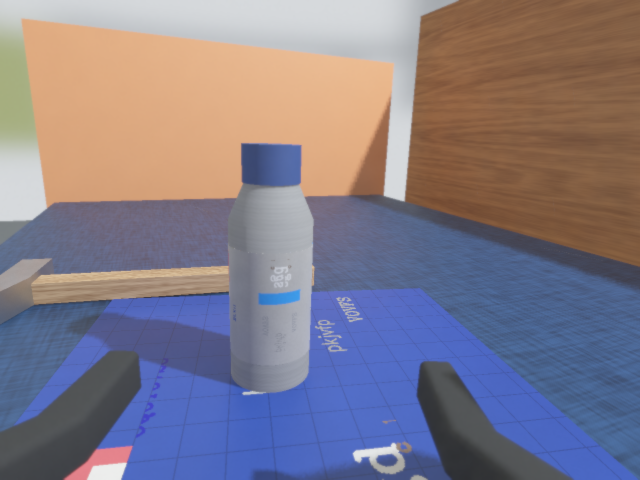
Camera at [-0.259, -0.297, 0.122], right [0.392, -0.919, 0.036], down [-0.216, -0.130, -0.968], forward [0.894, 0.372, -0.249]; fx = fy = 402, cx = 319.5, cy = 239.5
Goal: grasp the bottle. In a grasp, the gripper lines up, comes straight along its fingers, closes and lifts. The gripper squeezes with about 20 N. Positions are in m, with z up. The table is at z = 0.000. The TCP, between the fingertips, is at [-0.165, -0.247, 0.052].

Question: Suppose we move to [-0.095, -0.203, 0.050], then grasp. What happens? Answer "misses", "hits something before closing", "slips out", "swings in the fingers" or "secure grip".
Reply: secure grip
